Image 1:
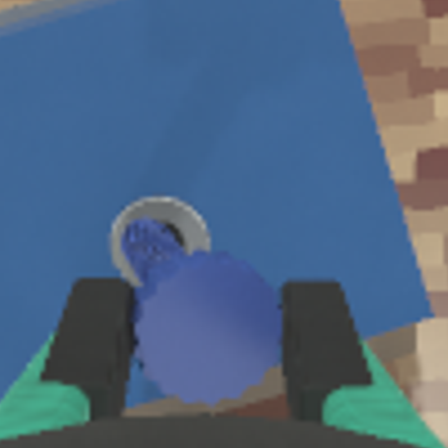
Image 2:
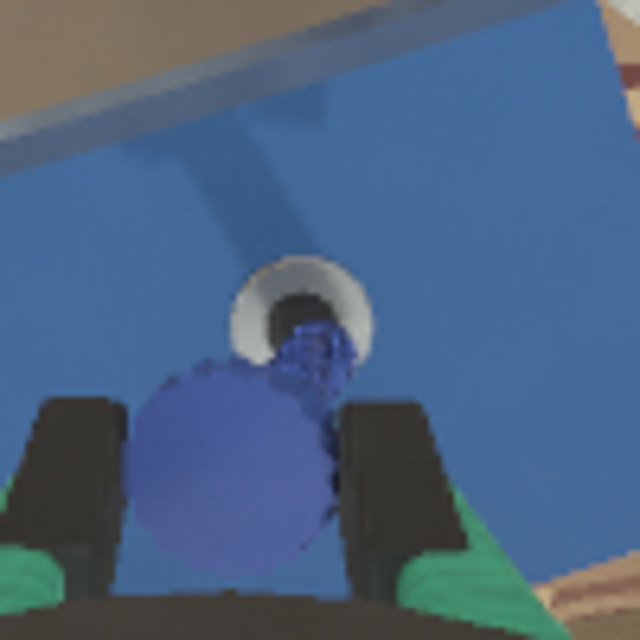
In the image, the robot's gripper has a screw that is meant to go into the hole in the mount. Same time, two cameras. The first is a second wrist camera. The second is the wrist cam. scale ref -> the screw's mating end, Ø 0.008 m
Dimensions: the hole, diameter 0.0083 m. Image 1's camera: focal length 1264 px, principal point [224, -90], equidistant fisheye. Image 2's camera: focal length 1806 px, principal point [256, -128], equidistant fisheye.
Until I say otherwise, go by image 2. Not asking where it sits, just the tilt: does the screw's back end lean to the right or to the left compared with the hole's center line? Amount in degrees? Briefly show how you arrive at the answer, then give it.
Leading end at [322, 353]
30 mm back along its center line: [260, 433]
If it were straight, that would be at [337, 439]
The difference has a component of 75.5 px to the left
At about 10.86 px/mm, that's 75.5 / 10.86 = 7.0 mm
Its back end leans asin(7.0 / 30) = 13° that way, so its leading end points to the right
Final answer: 13 degrees left

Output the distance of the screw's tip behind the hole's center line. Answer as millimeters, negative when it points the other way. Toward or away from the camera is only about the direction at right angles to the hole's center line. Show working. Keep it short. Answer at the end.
Image 2: leading end at [322, 353], hole at [301, 328]
Image 1: leading end at [144, 241], hole at [159, 246]
Let g be the gap along the axis, d the offset away from image 2's camera, and s the offset to the right in image 2
s ≈ 1.8 mm
In image 2 it looks 3.0 mm out along the axis: 0.26 g + 0.97 d - 0.02 s = 3.0
In image 1 it looks -0.4 mm out along the axis: 0.27 g - 0.92 d + 0.29 s = -0.4
Solving: g = 3.8 mm, d = 2.1 mm
Final answer: 2.1

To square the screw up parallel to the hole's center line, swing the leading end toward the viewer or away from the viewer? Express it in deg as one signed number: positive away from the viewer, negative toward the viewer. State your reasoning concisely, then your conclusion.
Leading end at [322, 353]
30 mm back along its center line: [260, 433]
If it were straight, that would be at [337, 439]
The difference has a component of 15.0 px toward the viewer
At about 10.15 px/mm, that's 15.0 / 10.15 = 1.5 mm
Its back end leans asin(1.5 / 30) = 3° that way, so its leading end points away from the viewer
Final answer: -3
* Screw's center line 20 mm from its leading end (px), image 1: [171, 279]
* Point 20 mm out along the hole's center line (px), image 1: [154, 283]
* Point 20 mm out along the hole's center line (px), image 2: [308, 379]
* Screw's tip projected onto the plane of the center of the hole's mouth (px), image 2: [321, 344]
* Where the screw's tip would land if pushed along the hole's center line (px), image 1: [146, 234]

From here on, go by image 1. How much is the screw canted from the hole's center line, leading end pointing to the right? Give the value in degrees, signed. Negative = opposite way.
-14
